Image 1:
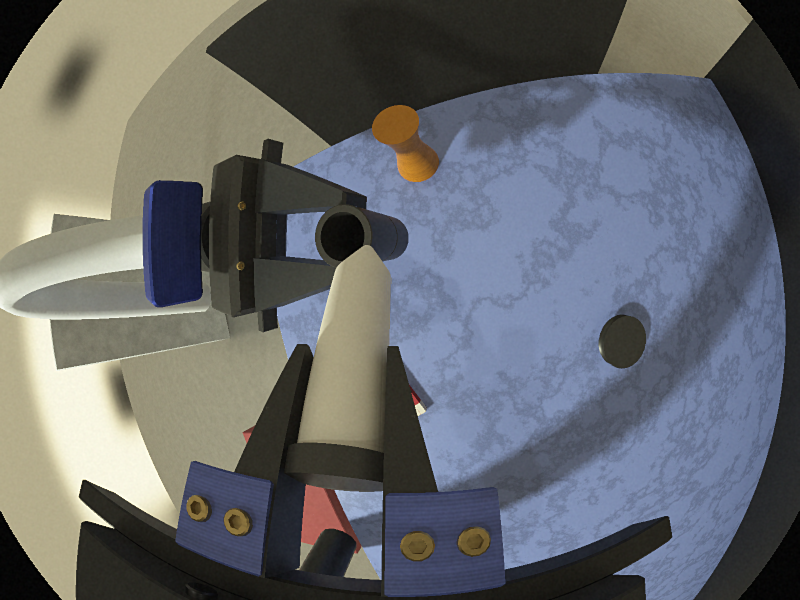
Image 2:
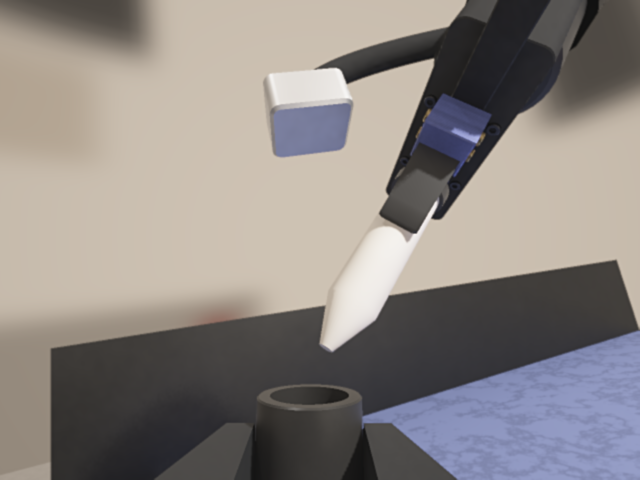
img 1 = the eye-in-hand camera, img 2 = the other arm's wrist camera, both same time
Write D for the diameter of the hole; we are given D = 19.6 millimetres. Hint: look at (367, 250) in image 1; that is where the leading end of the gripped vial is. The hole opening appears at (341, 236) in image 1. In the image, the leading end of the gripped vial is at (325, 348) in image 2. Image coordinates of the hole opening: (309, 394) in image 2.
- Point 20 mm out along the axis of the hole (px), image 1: (313, 235)
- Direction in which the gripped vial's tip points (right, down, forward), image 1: [0.00, -0.70, 0.71]
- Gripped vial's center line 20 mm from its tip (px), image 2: (357, 294)
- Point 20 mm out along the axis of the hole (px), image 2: (310, 311)
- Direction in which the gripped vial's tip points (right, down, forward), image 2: [-0.53, 0.73, -0.44]
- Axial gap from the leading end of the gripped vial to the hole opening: 9.6 mm
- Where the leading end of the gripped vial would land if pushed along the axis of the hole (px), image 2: (326, 382)
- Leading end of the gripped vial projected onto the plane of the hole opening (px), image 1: (377, 249)
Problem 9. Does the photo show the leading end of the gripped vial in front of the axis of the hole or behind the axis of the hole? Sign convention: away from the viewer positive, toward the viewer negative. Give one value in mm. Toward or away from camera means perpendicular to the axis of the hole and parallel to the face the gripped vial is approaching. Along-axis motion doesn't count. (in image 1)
-14.9
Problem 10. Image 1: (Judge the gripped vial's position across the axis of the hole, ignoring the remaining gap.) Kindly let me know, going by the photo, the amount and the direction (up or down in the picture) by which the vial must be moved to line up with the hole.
Up, 5.2 mm
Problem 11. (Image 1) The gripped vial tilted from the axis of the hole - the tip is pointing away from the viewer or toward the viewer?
Away
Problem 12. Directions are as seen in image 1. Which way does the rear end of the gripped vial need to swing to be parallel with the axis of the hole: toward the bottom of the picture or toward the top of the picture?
Up
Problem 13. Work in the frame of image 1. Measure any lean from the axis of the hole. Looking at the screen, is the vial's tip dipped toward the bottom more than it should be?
No
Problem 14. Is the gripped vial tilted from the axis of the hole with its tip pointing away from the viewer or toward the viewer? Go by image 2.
Toward
